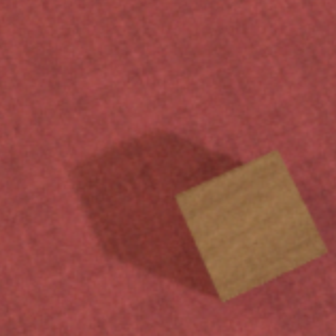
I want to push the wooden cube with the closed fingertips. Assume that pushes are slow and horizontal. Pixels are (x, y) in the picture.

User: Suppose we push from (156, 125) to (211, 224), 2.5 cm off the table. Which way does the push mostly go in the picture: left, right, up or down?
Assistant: down

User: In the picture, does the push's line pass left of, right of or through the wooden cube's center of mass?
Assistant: Left of it

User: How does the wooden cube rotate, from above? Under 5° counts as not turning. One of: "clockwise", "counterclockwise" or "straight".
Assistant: counterclockwise
